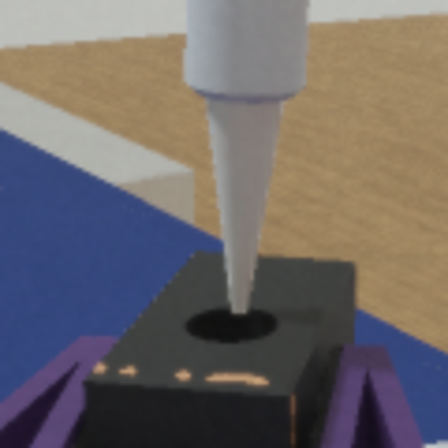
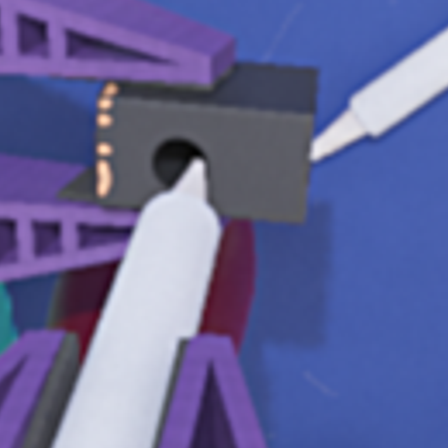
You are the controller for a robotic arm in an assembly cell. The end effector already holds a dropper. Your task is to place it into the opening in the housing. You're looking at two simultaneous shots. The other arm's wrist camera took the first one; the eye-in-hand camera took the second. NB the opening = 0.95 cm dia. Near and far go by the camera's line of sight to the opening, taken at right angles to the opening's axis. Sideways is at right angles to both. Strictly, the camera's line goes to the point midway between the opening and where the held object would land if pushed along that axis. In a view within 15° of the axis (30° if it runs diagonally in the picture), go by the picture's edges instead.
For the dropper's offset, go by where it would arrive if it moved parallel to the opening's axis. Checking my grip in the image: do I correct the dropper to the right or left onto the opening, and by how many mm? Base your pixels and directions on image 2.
Left, 3.1 mm
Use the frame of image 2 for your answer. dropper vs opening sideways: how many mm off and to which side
3.1 mm, right
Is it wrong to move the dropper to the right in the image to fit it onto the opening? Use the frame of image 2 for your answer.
Yes
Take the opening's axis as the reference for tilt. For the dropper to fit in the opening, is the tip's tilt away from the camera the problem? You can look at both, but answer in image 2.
No
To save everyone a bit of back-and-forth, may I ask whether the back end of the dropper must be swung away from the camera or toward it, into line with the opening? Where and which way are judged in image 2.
Toward
